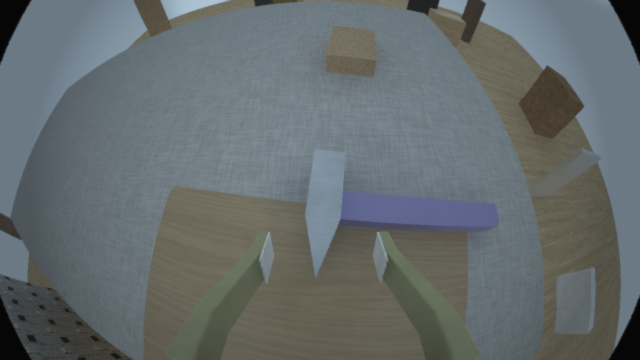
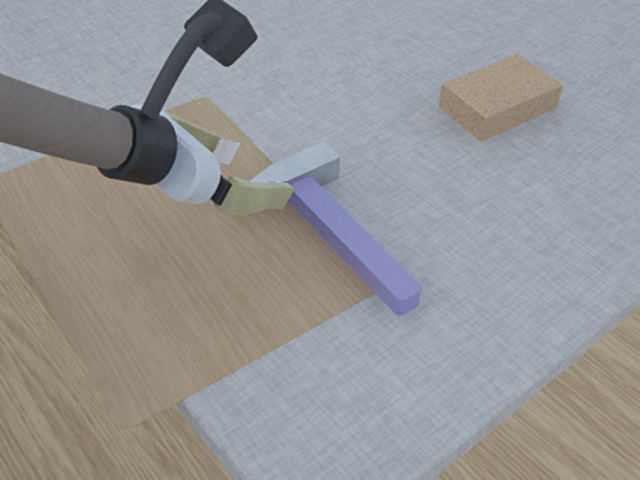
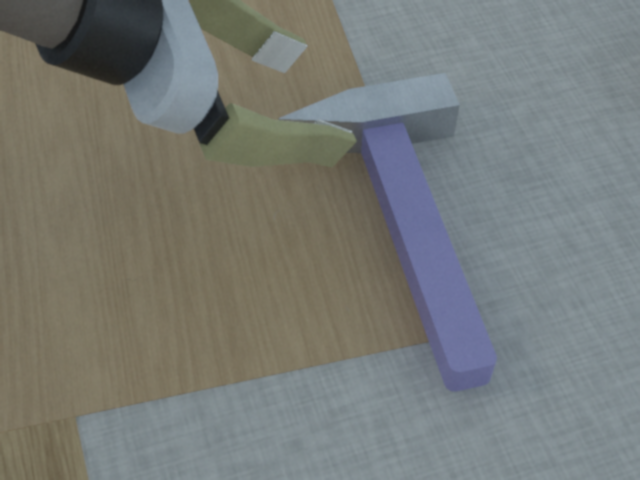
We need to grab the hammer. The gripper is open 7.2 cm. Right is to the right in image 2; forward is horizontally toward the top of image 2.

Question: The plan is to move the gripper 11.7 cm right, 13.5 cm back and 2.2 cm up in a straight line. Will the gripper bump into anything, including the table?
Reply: No.
